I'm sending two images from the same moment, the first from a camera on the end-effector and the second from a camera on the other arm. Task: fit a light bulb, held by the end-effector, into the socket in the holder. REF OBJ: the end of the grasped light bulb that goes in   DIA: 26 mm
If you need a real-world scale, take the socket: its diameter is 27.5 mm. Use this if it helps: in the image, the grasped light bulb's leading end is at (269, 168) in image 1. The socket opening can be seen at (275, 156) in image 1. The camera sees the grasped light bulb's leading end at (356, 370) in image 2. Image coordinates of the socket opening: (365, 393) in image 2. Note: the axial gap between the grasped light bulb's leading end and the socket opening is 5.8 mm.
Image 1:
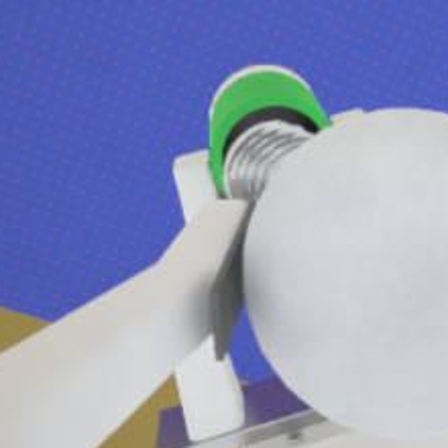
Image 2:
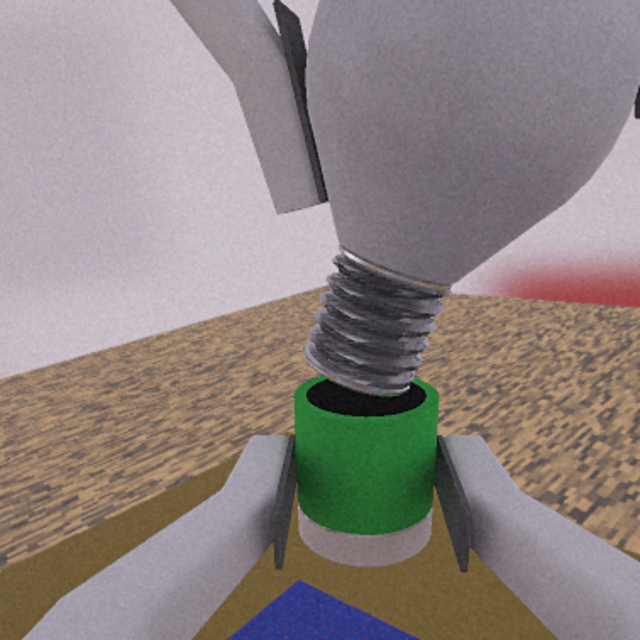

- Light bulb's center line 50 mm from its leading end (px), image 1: (375, 247)
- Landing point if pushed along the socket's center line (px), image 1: (267, 160)
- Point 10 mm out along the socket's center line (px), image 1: (279, 170)
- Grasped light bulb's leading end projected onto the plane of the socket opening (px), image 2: (355, 394)
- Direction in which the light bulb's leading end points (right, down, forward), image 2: [-0.30, 0.85, 0.43]
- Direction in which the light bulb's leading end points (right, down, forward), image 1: [-0.50, -0.30, 0.81]
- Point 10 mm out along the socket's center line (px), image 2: (366, 351)
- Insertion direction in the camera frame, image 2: [0.02, 0.93, 0.37]
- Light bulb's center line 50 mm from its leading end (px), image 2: (443, 135)
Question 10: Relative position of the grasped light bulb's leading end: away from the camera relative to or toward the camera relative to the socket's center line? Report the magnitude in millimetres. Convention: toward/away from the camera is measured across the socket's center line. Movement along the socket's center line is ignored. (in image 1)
0 mm
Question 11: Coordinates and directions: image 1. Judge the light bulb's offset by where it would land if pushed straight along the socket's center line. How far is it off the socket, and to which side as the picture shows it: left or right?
2 mm to the left
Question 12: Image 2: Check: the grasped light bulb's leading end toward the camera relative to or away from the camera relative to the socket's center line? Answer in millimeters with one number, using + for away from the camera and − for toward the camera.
0
